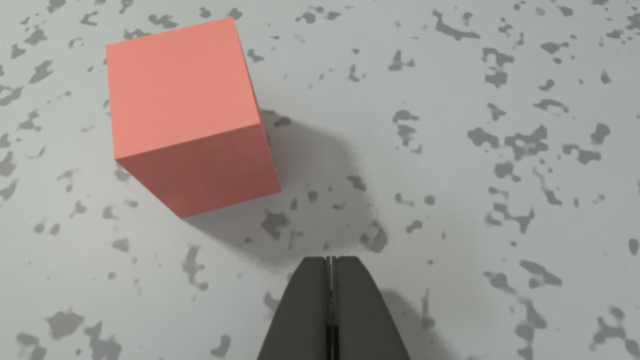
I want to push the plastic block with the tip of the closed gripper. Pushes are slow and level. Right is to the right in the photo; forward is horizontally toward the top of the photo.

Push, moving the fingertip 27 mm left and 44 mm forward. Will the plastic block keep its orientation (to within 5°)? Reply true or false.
false

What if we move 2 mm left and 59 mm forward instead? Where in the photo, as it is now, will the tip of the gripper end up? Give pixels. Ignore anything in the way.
[323, 99]

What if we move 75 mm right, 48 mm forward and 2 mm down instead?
[561, 128]

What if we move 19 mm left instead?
[263, 277]

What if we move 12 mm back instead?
[331, 324]
